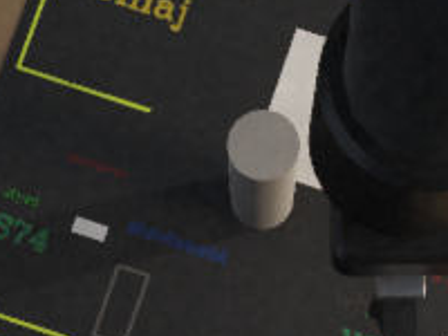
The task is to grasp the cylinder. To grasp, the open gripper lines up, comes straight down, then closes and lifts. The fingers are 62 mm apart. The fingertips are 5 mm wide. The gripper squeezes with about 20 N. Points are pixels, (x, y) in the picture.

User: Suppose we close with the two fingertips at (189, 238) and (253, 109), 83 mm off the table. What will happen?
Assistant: A finger catches its edge, and pushes it aside.
